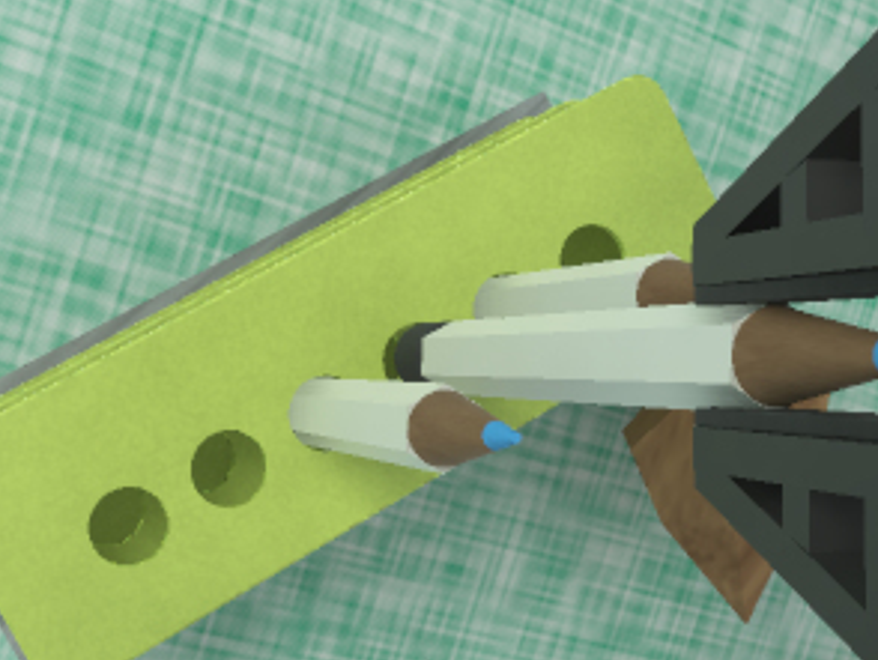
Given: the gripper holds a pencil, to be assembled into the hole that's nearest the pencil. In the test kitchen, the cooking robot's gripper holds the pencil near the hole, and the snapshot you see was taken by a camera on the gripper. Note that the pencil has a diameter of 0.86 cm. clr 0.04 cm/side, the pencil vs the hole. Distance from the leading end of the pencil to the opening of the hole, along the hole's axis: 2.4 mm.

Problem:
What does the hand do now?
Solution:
It's lined up and straight, so guide it straight in.
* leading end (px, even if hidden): (425, 357)
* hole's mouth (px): (418, 360)
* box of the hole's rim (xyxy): [383, 323, 454, 397]
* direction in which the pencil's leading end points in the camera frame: [-0.32, 0.01, 0.95]
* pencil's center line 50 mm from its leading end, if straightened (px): (590, 357)
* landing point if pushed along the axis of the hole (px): (419, 357)
